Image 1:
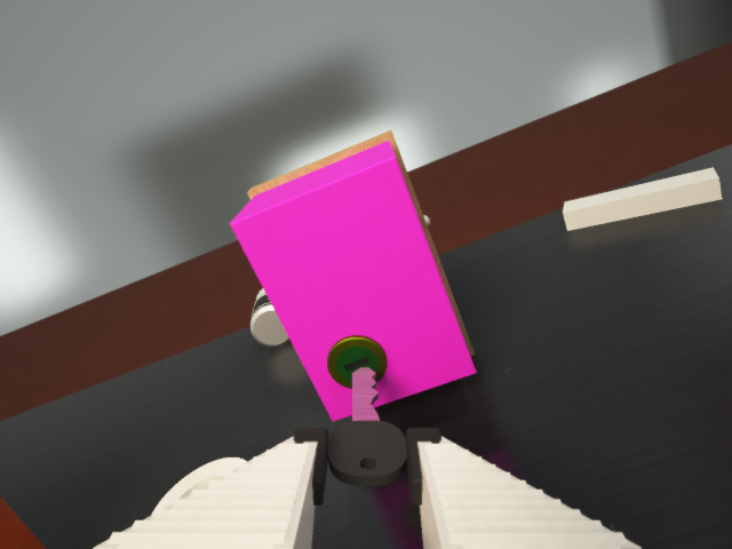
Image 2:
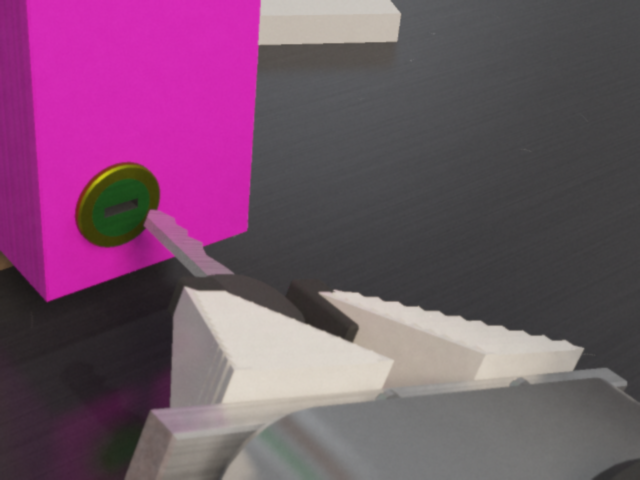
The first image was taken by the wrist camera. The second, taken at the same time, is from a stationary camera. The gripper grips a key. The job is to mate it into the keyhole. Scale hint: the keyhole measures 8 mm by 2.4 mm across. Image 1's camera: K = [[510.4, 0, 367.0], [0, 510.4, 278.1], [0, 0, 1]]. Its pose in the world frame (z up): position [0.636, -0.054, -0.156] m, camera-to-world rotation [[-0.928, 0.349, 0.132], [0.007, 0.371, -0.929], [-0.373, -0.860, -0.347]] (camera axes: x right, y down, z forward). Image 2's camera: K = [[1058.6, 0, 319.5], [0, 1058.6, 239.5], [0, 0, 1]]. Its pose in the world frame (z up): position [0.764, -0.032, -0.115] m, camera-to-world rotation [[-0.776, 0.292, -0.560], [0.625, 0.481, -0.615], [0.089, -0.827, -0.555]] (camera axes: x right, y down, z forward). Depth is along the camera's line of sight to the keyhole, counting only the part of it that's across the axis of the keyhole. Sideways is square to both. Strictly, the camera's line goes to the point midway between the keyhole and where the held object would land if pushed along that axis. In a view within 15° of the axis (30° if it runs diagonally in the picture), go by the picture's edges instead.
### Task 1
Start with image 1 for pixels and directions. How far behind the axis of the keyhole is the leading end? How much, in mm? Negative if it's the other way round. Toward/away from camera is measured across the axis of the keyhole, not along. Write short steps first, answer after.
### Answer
Image 1: leading end at (364, 370), keyhole at (356, 364)
Image 2: leading end at (152, 214), keyhole at (121, 207)
Let g be the gap along the axis, d the offset away from image 1's camera, and s the offset to the right in image 1
s ≈ 2.5 mm
In image 1 it looks 1.7 mm out along the axis: 0.52 g + 0.85 d - 0.01 s = 1.7
In image 2 it looks -3.3 mm across the axis (down is positive): 0.87 d - 0.49 s = -3.3
Solving: g = 7.2 mm, d = -2.4 mm
Final answer: -2.4

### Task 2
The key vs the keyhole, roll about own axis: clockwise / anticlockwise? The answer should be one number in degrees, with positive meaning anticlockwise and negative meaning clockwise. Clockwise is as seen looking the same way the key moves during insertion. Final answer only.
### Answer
-22

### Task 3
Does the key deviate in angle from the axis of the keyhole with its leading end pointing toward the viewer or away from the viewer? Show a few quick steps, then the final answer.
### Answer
If it were straight, the key would be seen about 32° from end-on
It's seen about 35° from end-on
Its rear end leans 35 - 32 = 3° away from the viewer, so its leading end points toward the viewer
Final answer: Toward

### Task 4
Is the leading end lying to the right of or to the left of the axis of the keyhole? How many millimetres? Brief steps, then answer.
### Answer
Leading end at (364, 370), keyhole at (356, 364)
Gap along the axis ≈ 7.2 mm
Pushed straight in, it lands at (364, 358)
Its miss has a component of 7.6 px to the right
Scale that way ≈ 3.09 px/mm
Offset = 7.6 / 3.09 = 2.5 mm
Final answer: 2.5 mm right

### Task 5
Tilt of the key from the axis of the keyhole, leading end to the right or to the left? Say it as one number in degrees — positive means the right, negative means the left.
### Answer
-1
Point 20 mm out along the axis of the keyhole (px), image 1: (356, 401)
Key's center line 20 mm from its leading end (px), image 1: (366, 412)
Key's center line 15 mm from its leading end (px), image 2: (192, 253)
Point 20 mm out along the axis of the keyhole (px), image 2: (172, 254)
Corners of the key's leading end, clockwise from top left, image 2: (150, 209), (158, 210), (155, 219), (146, 218)
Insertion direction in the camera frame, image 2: [-0.63, -0.48, 0.62]
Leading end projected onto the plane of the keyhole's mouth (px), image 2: (134, 198)
